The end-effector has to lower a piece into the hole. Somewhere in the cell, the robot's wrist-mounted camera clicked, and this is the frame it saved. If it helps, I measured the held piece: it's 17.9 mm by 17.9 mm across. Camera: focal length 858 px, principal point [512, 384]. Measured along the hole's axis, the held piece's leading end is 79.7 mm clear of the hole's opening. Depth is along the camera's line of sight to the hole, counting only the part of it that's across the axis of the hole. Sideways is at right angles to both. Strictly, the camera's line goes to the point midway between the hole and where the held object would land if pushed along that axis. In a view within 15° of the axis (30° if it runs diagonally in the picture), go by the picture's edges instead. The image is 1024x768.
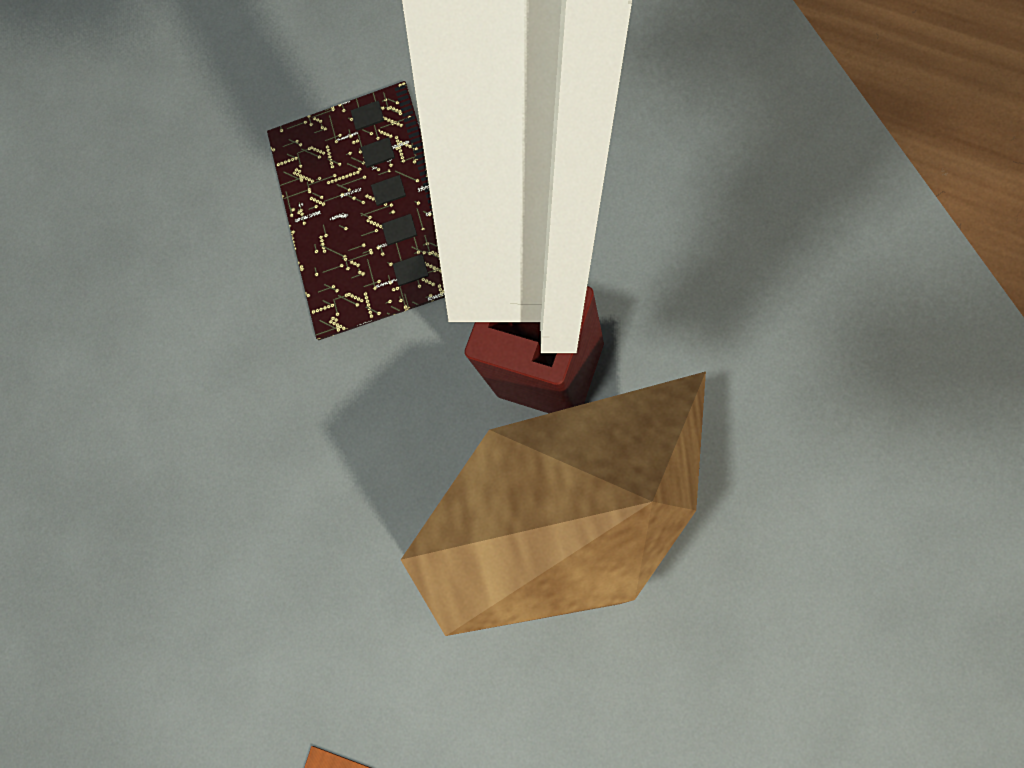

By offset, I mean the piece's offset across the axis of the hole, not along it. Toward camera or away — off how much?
24.6 mm toward the camera.

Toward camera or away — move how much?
24.6 mm away from the camera.

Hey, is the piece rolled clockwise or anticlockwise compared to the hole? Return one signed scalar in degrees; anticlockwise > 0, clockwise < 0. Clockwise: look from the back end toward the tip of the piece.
+20

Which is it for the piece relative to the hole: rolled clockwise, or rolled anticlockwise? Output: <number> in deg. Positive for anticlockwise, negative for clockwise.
+20

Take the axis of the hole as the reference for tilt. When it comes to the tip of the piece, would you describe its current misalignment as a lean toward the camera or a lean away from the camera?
Toward

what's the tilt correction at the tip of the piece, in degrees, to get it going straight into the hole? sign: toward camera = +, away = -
-5°

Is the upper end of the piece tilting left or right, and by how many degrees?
Right, 12 degrees

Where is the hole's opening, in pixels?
[528, 321]

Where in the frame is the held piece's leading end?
[511, 296]

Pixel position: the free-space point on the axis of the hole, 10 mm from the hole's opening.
[522, 308]

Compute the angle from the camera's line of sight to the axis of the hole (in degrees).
20°

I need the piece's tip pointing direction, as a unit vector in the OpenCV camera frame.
[0.00, 0.40, 0.92]

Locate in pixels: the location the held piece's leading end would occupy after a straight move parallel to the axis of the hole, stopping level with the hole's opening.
[567, 413]

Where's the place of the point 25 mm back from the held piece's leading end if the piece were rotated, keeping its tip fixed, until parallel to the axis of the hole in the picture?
[477, 223]

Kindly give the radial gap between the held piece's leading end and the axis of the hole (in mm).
24.6 mm
